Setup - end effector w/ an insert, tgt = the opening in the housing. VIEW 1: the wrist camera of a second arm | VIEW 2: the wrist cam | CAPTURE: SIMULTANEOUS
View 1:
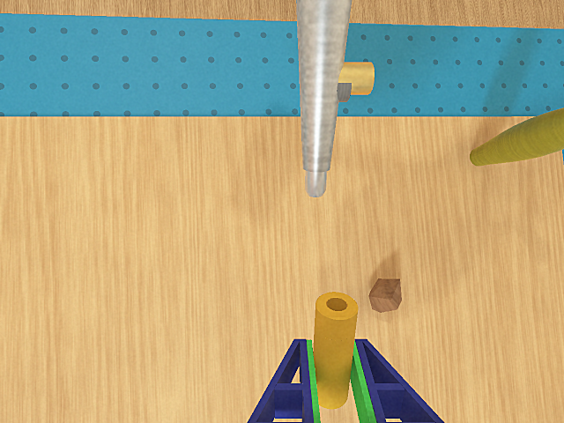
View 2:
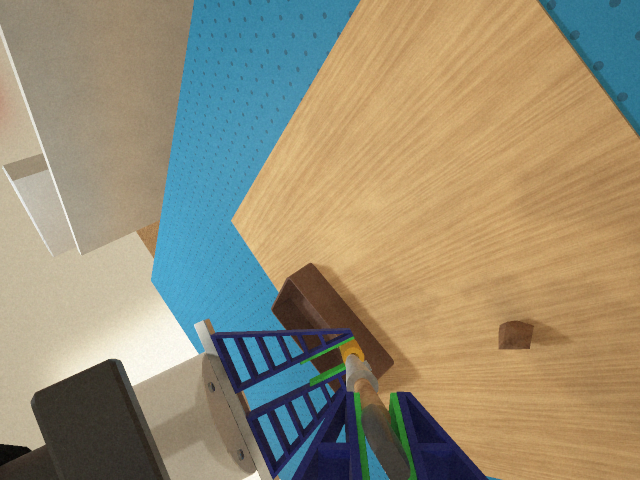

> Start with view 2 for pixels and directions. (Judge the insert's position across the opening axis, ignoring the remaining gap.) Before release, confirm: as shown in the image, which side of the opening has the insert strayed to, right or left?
Left
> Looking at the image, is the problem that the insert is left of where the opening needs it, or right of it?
It's left of it.
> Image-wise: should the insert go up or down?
Down
